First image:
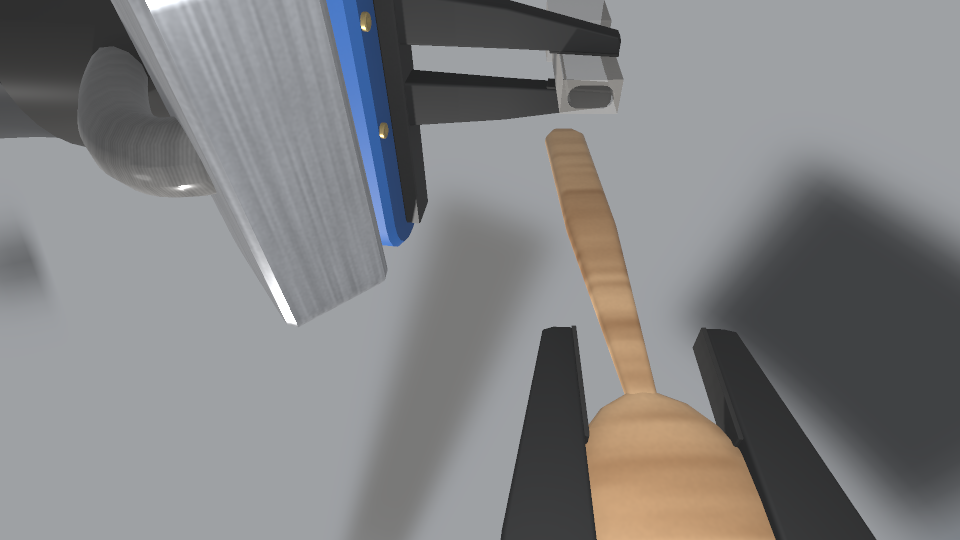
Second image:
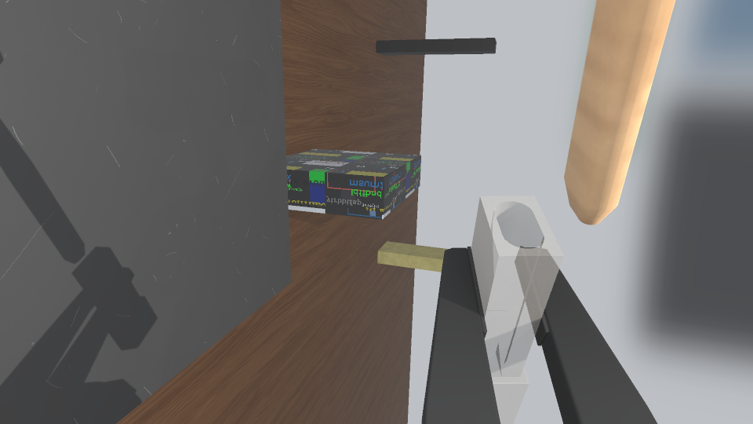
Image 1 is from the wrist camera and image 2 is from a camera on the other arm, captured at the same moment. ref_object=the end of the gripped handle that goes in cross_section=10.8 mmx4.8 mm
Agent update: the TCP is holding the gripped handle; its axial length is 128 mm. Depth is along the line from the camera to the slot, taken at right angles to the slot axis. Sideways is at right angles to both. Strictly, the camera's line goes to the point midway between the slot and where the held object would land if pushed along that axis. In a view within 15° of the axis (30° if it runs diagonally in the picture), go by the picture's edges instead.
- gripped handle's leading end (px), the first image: x=562, y=133
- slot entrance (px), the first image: x=590, y=97
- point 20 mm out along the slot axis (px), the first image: x=599, y=136
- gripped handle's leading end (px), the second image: x=584, y=211
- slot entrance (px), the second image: x=518, y=223
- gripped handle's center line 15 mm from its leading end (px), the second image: x=606, y=116
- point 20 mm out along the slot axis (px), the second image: x=544, y=118
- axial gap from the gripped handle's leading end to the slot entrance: 8.8 mm
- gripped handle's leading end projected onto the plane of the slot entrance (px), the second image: x=568, y=254
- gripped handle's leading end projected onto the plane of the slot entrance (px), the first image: x=560, y=116

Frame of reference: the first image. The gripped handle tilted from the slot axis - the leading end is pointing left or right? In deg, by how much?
4.4 degrees left

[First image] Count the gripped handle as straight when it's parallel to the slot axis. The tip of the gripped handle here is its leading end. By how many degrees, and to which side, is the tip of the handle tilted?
4.4° to the left

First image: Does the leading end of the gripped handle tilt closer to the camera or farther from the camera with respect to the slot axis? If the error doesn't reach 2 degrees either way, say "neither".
farther

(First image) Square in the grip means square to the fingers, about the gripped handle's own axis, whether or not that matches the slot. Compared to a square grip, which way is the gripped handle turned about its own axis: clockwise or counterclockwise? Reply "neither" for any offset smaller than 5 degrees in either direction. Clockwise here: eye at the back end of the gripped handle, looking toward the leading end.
neither

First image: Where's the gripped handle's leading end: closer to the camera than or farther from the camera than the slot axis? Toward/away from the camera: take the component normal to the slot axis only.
farther

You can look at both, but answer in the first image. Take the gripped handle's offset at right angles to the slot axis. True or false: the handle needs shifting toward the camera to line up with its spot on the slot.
True

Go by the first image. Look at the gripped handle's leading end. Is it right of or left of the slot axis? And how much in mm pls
9.3 mm left

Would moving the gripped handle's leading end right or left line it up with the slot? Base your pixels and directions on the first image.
right
